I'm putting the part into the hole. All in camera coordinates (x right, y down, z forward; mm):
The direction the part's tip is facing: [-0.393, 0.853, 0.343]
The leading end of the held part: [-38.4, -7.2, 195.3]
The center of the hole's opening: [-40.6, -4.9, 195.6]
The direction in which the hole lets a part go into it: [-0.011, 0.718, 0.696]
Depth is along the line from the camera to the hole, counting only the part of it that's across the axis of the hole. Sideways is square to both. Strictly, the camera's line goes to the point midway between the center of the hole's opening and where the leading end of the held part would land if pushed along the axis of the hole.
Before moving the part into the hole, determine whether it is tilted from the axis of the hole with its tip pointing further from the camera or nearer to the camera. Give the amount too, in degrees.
nearer, 16 degrees
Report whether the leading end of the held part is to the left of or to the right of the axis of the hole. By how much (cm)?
right, 0.2 cm
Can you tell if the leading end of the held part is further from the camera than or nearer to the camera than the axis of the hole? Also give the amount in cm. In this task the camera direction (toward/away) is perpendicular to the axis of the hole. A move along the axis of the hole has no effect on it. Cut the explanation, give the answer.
further, 0.1 cm
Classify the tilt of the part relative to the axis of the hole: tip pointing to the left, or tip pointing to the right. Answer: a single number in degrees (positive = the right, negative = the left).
-27
